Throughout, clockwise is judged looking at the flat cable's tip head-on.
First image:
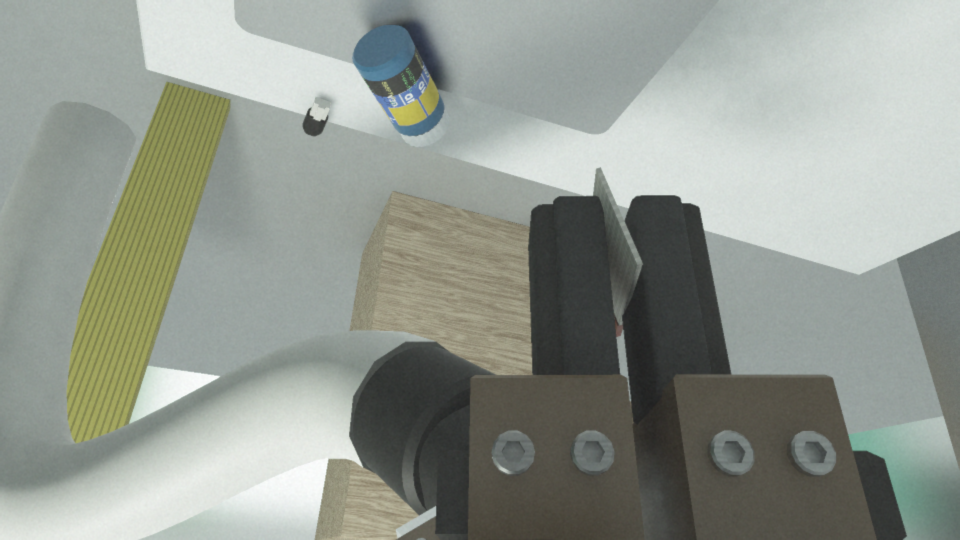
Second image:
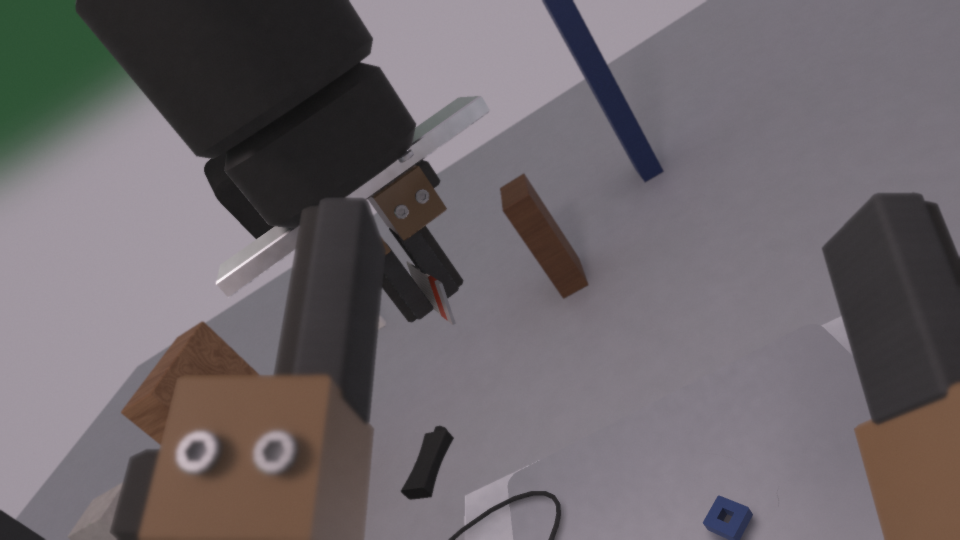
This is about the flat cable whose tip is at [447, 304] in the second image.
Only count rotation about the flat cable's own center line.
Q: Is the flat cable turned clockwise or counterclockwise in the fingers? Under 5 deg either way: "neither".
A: Clockwise
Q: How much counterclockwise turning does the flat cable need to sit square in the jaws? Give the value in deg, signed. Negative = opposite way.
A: +15
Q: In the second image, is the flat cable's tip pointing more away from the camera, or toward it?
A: Toward
